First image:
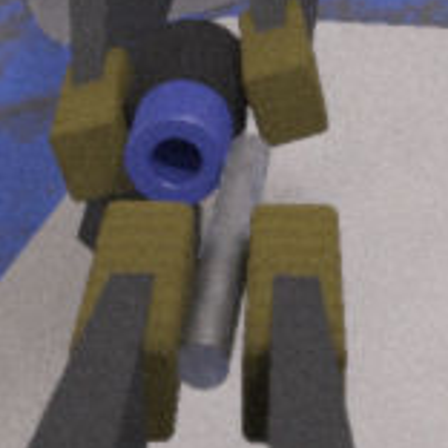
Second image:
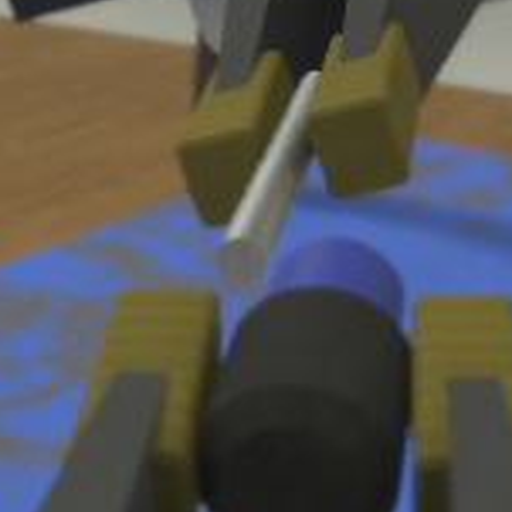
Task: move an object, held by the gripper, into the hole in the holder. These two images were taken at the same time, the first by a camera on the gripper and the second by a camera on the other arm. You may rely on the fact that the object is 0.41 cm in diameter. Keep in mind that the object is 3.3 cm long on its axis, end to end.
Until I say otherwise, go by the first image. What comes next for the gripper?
Tilt the object's tail end 3° right, pivoting on its tip. Move the object 7 mm left and 4 mm away from the camera. Then push it straight in.
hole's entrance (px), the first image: (175, 162)
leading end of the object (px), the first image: (249, 152)
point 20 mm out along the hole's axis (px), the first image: (152, 274)
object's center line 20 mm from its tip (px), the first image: (224, 266)
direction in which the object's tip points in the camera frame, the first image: [0.07, -0.35, 0.94]
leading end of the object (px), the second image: (240, 260)
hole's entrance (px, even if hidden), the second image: (338, 295)
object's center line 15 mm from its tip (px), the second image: (280, 174)
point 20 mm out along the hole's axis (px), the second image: (365, 179)
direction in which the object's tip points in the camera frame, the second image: [-0.15, 0.38, -0.91]
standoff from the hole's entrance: 3 mm
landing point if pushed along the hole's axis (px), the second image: (233, 280)
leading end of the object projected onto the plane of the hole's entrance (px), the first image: (251, 137)

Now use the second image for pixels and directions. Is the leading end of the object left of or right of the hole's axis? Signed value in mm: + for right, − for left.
-8

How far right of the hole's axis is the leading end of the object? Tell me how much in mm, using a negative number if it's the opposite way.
-8
